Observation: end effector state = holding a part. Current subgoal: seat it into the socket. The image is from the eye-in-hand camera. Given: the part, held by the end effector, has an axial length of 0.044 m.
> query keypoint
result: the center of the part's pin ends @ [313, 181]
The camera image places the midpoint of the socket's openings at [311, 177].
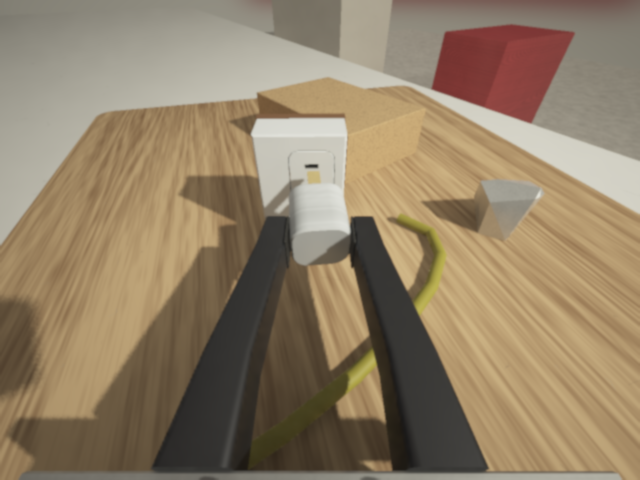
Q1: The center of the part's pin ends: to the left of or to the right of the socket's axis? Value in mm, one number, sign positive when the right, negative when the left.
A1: 0.7

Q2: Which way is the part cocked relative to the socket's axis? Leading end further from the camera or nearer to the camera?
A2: nearer
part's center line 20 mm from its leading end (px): [316, 208]
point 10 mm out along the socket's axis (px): [311, 187]
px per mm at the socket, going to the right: 1.9
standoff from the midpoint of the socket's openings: 4.6 mm
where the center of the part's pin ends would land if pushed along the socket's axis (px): [313, 177]
